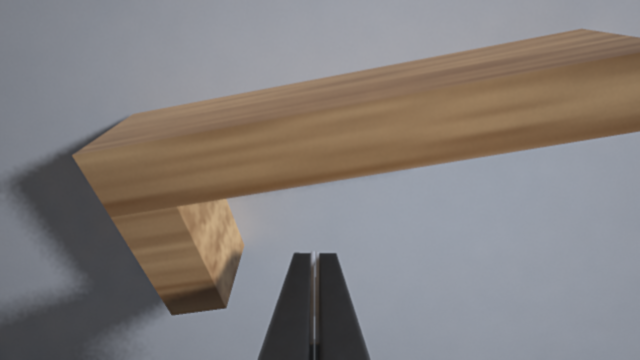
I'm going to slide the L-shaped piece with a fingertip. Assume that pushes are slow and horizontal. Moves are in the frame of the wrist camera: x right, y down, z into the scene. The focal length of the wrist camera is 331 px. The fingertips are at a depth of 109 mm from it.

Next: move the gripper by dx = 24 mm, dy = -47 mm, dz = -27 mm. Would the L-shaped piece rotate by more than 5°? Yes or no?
Yes

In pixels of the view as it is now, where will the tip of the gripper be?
(409, 101)

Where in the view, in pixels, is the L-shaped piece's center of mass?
(310, 150)

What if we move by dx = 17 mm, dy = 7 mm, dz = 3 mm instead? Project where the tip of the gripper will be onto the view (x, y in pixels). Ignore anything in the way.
(365, 283)

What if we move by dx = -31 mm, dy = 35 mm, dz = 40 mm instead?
(248, 318)

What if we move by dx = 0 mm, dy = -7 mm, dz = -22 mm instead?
(313, 257)
